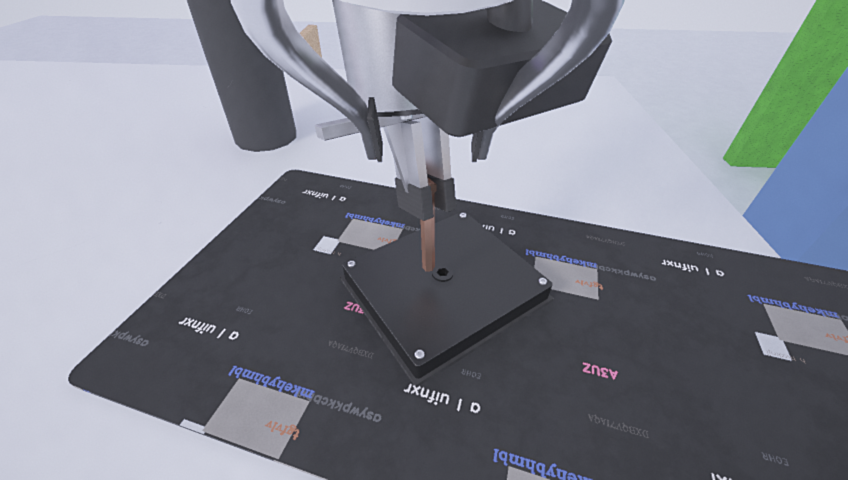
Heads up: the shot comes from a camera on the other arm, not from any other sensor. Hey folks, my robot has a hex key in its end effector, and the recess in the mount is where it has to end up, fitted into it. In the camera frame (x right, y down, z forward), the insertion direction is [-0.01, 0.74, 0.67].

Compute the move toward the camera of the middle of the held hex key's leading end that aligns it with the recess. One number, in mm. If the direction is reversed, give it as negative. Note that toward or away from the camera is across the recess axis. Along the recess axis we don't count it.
-7.6
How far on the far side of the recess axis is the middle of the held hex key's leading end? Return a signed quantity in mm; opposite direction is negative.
-7.6
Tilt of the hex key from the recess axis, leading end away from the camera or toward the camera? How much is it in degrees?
2° away
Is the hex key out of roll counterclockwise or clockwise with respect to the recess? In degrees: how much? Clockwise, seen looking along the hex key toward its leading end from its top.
Can't tell exactly from this view: somewhere between 19° clockwise and 9° counterclockwise. I'd look again from closer, or from another side.
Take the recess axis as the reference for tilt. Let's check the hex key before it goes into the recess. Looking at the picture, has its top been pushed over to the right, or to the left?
Left
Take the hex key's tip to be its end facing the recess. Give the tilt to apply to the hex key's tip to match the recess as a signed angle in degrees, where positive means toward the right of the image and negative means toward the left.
-2°
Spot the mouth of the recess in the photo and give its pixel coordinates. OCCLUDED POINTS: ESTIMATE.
(442, 272)
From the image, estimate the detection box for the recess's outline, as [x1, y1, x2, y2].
[436, 268, 448, 276]
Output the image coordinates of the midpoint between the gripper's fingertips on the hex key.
(426, 208)
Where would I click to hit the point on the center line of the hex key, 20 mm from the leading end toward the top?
(428, 245)
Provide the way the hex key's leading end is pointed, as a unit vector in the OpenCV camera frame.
[0.02, 0.73, 0.69]
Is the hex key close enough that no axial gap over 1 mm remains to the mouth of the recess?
No
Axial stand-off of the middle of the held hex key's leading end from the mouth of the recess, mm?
11.3 mm
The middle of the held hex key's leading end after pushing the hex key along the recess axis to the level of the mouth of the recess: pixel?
(428, 279)
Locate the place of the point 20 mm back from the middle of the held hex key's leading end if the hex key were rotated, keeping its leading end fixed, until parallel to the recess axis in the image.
(429, 244)
